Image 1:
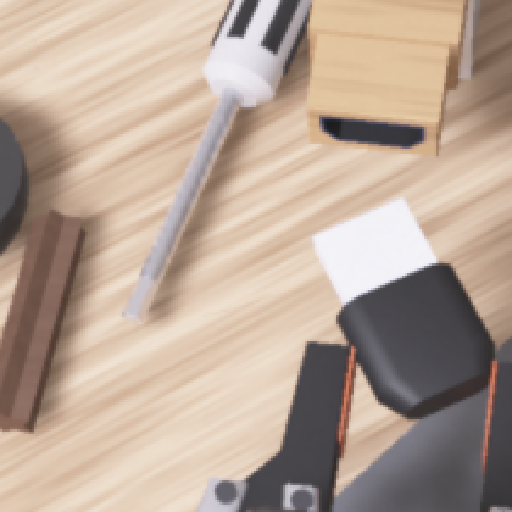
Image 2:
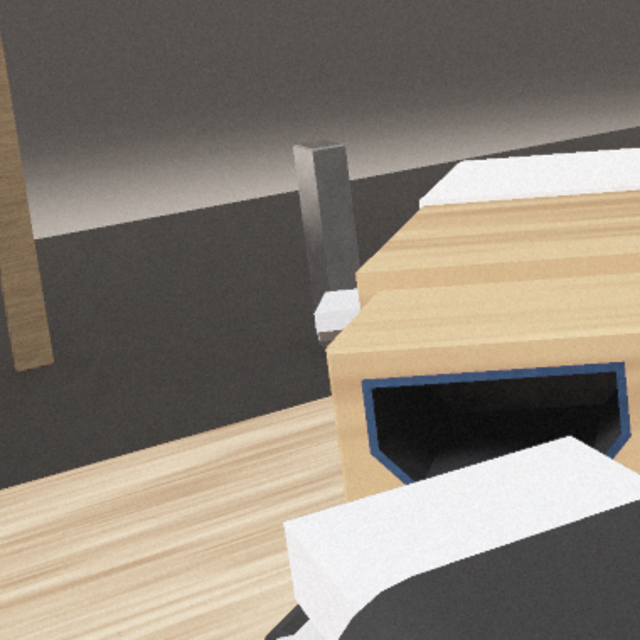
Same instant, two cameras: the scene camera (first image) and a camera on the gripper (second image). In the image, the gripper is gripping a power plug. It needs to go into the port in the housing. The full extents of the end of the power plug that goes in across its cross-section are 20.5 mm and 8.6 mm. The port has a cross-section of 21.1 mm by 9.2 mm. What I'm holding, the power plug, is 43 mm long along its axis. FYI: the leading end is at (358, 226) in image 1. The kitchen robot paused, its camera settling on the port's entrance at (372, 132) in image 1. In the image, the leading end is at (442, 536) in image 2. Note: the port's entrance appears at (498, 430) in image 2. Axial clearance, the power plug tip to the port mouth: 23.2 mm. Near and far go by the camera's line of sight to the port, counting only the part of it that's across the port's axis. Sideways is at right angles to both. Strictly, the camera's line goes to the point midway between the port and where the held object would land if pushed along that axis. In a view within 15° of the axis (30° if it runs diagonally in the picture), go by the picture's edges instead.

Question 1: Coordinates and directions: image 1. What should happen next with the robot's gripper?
Tilt the power plug's rear end 32° left and 6° away from the camera, pivoting on its leading end. Shift the power plug 2 mm away from the camera. Then guide it straight in.
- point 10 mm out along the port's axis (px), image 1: (366, 174)
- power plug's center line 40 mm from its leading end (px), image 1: (442, 384)
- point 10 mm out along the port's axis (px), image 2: (478, 479)
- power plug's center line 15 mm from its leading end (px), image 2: (533, 616)
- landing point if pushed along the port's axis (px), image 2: (497, 411)
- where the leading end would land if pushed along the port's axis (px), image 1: (372, 129)
